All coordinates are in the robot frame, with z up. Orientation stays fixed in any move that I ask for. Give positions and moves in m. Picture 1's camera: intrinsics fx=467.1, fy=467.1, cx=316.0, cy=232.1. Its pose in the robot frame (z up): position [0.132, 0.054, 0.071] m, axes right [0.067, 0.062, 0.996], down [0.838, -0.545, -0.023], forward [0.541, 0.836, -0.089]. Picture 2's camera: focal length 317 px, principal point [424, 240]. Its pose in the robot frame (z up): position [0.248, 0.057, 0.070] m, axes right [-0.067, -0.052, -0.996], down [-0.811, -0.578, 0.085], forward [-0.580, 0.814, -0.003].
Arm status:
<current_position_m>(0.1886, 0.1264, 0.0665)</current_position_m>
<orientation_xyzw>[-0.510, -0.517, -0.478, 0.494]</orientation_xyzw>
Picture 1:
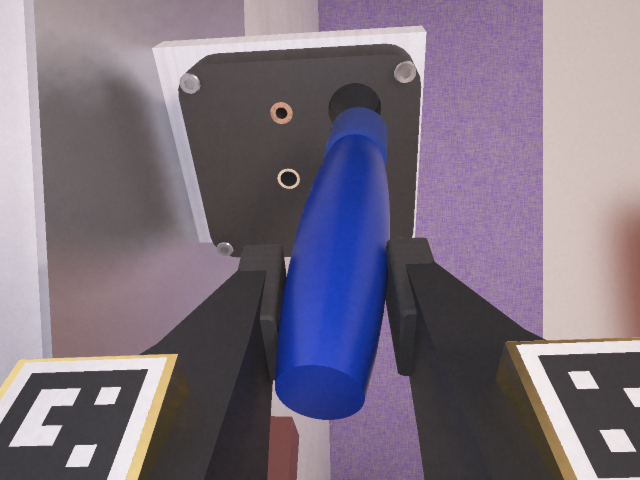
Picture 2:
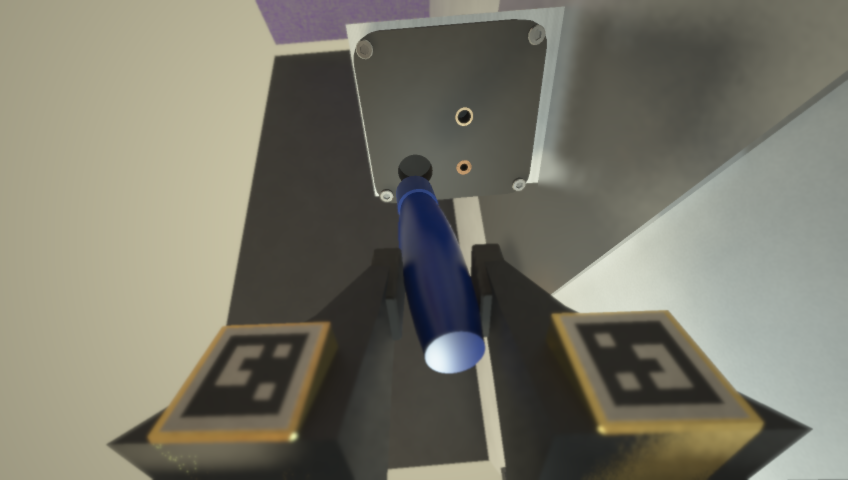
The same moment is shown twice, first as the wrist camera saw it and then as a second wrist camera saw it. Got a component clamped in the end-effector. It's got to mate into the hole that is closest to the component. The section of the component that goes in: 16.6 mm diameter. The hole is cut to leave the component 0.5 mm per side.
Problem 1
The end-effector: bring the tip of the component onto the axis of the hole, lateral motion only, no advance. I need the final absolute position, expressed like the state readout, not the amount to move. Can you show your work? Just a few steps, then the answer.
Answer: Now at (0.1886, 0.1264, 0.0665)
Move by (0.0004, 0.0000, -0.0012)
x: 0.1886 + 0.0004 = 0.1890
y: 0.1264 + 0.0000 = 0.1264
z: 0.0665 - 0.0012 = 0.0653
Answer: (0.1890, 0.1264, 0.0653)
